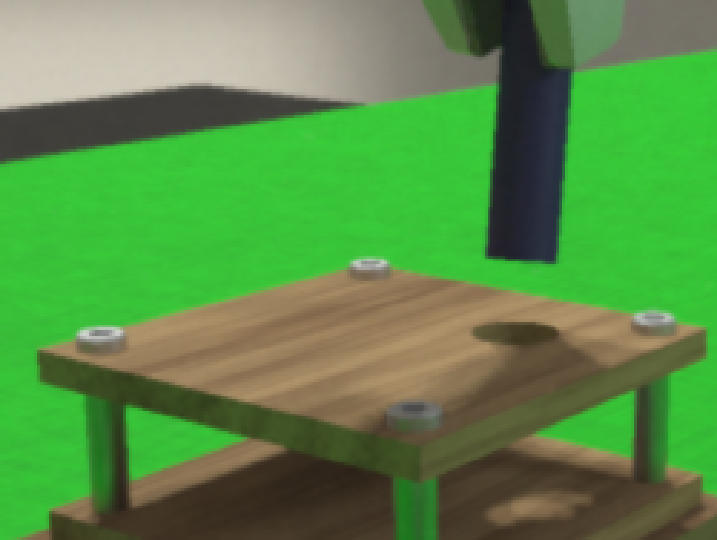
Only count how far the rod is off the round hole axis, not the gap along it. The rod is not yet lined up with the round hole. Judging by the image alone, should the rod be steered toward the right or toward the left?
Toward the left
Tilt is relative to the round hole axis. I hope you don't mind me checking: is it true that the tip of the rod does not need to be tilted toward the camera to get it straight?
Yes
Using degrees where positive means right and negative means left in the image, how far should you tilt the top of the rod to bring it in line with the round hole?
-4°
